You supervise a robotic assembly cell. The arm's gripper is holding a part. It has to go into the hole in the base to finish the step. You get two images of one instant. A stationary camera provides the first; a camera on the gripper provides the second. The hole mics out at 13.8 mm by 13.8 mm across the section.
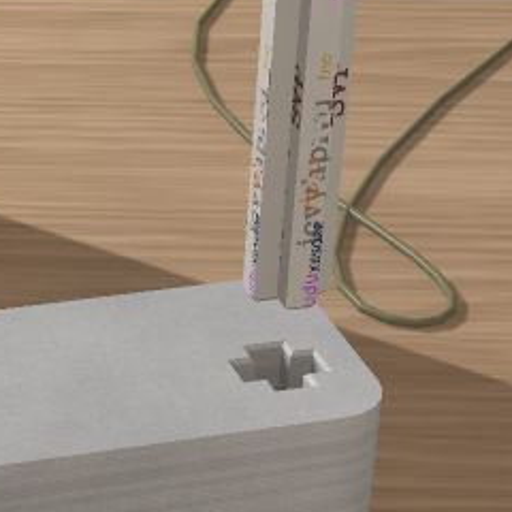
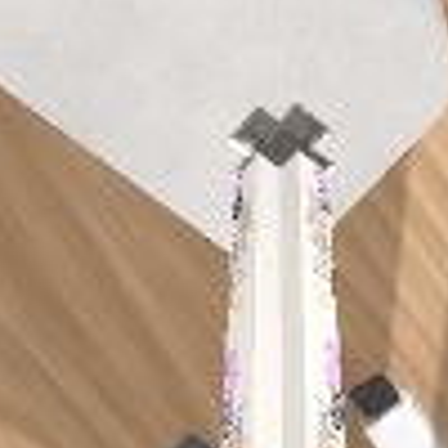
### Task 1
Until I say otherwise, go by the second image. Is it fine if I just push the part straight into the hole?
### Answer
Yes. It's lined up and straight, so guide it straight in.
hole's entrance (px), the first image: (279, 365)
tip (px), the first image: (285, 292)
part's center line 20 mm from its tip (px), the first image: (295, 178)
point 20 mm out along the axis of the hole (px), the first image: (288, 256)
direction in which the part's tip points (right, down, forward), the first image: [0.00, 0.85, 0.53]
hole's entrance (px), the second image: (282, 153)
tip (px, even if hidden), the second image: (282, 190)
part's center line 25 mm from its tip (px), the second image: (283, 269)
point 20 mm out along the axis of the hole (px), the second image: (282, 209)
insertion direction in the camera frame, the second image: [0.00, -0.58, 0.81]
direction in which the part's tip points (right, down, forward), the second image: [0.00, -0.58, 0.81]
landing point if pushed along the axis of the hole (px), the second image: (282, 153)
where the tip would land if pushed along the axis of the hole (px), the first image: (279, 365)
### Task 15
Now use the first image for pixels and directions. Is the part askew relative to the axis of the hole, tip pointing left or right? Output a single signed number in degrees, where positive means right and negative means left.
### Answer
0
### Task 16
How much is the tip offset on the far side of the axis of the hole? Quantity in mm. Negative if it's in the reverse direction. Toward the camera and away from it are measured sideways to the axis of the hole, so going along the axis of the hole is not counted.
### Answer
0
